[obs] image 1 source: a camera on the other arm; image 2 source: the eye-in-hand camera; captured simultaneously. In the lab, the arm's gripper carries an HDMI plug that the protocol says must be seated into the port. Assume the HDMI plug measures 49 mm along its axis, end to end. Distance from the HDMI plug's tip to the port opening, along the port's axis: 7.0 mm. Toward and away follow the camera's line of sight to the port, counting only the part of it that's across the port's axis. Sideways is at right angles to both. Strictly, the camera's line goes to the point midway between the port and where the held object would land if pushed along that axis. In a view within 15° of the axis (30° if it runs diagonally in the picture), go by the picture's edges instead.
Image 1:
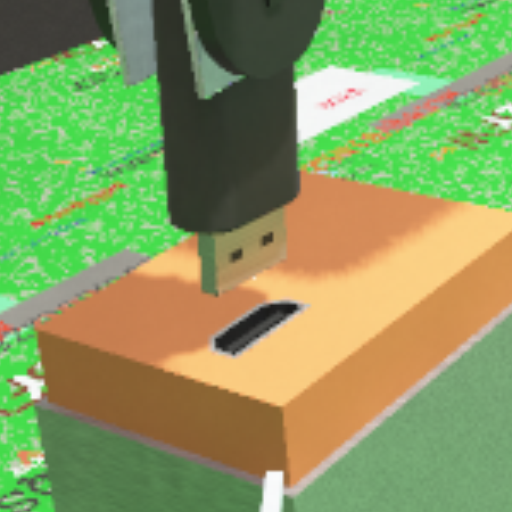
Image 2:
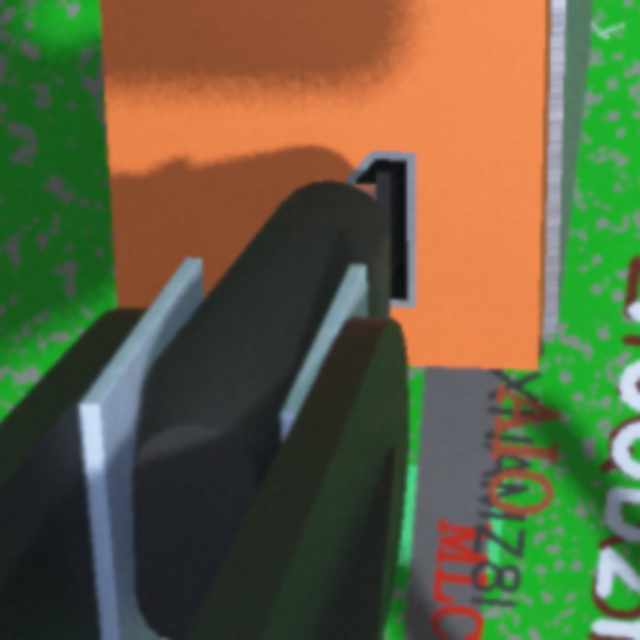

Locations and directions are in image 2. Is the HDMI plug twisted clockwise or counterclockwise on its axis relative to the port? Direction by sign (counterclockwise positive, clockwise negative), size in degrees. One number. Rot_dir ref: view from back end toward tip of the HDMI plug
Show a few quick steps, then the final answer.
Across its tip, its midline runs from [326, 256] to [376, 257]
Matched to the port, that would run from [326, 256] to [376, 257]
So it's rolled about 0°
Answer: 0

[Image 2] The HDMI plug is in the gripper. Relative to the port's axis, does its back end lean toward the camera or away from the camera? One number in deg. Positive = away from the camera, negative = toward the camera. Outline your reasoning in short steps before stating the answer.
If it were straight, the HDMI plug would be seen about 25° from end-on
It's seen about 21° from end-on
Its back end leans 25 - 21 = 4° toward the camera, so its tip points away from the camera
Answer: -4

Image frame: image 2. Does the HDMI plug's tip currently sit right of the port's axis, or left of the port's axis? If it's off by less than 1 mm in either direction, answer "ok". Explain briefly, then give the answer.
Tip at [351, 257], port at [382, 230]
Gap along the axis ≈ 7.0 mm
Pushed straight in, it lands at [365, 228]
Its miss has a component of 15.3 px left
Scale that way ≈ 10.42 px/mm
Offset = 15.3 / 10.42 = 1.5 mm
Answer: left
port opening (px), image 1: [255, 325]
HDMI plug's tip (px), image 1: [239, 274]
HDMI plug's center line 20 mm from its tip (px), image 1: [230, 124]
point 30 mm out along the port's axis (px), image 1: [229, 106]
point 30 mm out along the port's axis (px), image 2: [313, 377]
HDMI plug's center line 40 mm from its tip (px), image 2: [236, 463]
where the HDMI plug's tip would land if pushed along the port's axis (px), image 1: [245, 323]
